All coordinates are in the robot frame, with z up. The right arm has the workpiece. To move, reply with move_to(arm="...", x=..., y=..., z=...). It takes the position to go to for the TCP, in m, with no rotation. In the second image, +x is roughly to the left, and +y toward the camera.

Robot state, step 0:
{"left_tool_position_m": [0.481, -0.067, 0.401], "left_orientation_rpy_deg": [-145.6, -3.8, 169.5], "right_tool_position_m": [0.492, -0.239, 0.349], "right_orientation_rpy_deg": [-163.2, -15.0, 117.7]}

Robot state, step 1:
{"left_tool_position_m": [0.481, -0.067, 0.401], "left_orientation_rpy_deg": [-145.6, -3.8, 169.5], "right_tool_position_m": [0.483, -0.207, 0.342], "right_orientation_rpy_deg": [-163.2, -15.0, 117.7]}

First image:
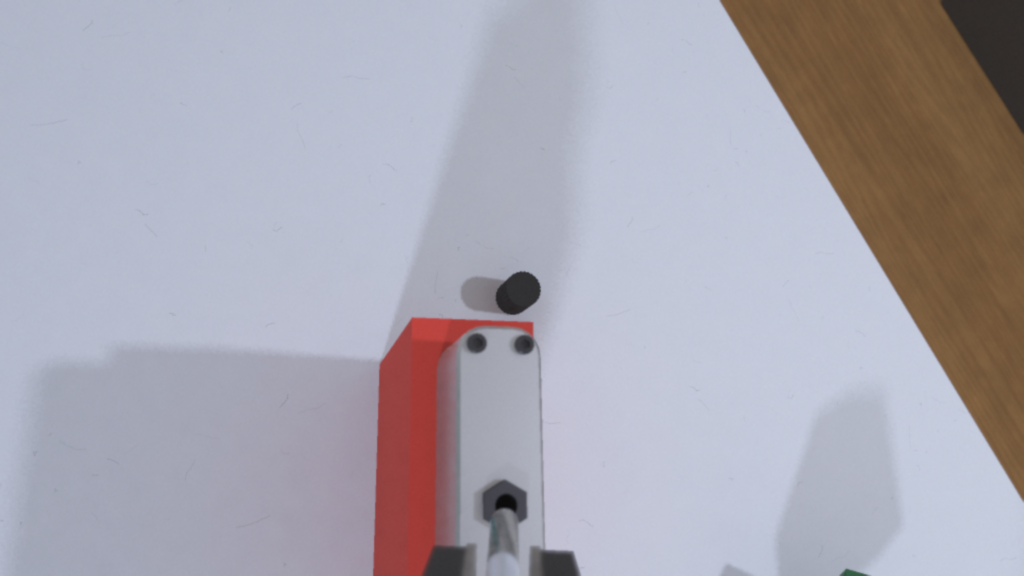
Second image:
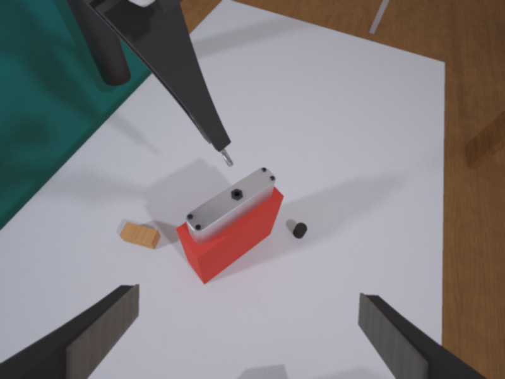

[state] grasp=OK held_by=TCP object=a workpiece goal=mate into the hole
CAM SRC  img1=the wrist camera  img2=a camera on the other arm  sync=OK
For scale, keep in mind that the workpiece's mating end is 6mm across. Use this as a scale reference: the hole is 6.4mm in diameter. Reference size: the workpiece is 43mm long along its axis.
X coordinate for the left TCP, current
0.481
